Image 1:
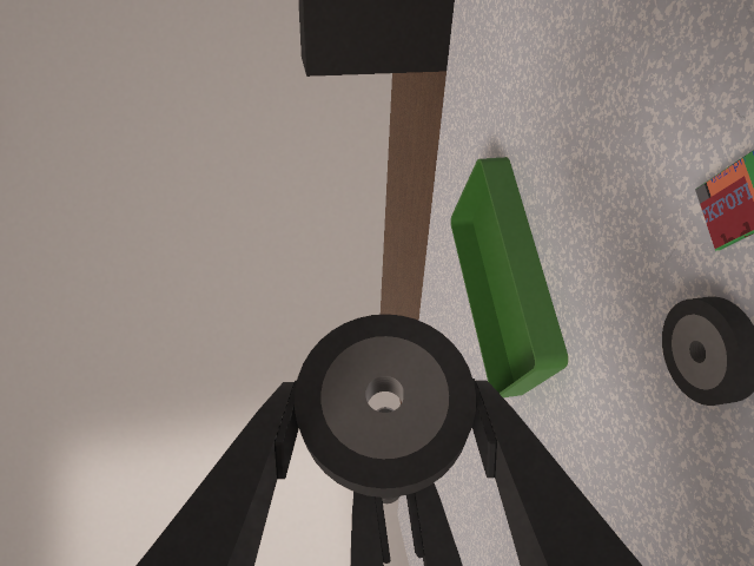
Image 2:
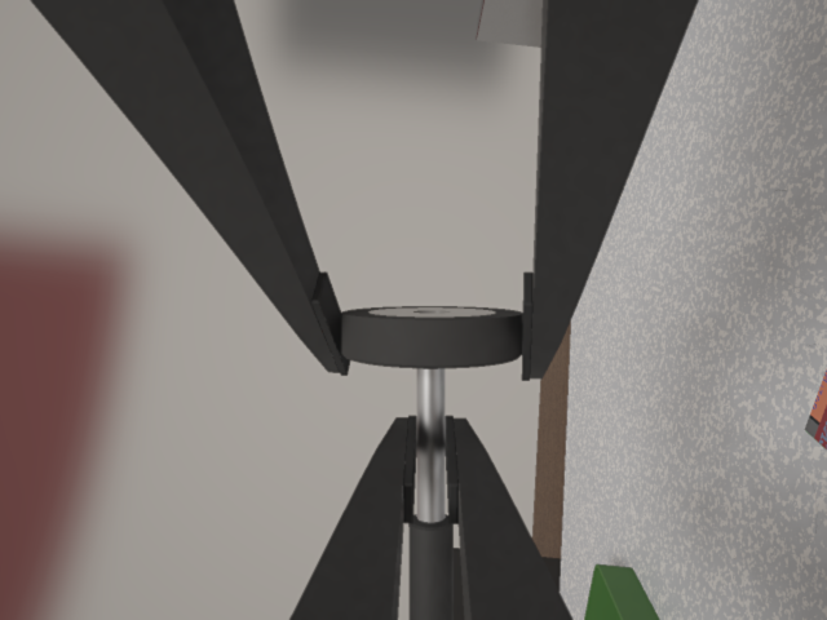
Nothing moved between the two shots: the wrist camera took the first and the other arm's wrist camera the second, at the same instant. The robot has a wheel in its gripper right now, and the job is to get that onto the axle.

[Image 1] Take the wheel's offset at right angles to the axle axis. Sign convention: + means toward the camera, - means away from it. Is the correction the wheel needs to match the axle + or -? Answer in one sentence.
The correction is +.
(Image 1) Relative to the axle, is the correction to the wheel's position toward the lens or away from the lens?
Toward the lens
